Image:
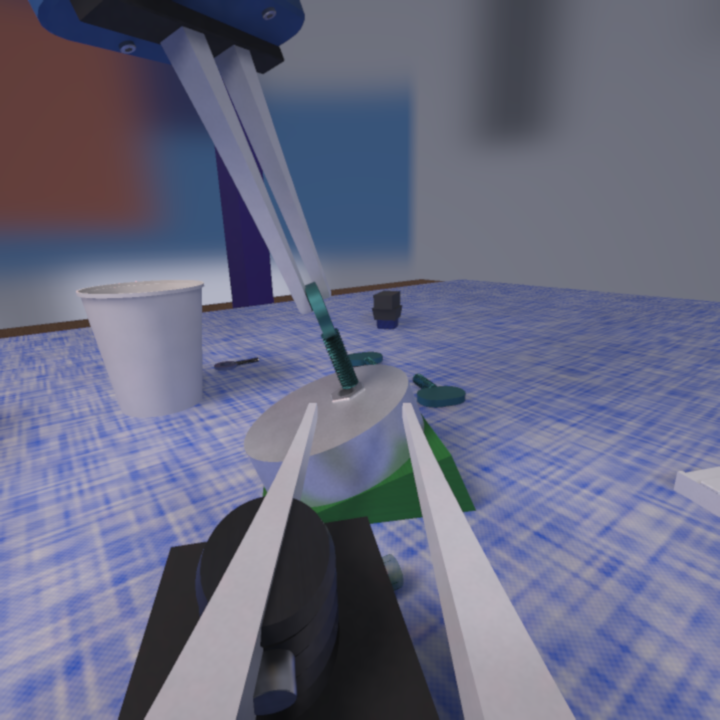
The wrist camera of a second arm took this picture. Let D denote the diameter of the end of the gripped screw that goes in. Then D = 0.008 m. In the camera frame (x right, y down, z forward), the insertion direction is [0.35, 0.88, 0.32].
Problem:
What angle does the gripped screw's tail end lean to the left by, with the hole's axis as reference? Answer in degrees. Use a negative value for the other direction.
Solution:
-1
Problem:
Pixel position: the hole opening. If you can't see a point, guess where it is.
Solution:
(346,390)
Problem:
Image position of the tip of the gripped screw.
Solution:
(350,384)
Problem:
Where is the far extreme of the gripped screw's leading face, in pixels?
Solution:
(349,381)
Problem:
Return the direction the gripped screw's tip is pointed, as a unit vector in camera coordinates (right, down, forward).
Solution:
[0.34, 0.88, 0.32]
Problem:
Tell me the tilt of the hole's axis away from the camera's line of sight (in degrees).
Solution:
68
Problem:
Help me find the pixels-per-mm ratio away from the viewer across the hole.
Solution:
0.9
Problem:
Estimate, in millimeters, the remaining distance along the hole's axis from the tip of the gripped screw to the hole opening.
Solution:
1.6 mm
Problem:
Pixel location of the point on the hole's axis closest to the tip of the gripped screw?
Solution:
(345,387)
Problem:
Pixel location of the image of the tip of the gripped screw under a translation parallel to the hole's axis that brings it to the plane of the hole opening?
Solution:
(351,388)
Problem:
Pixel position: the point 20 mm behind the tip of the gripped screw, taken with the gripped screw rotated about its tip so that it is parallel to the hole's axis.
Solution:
(332,342)
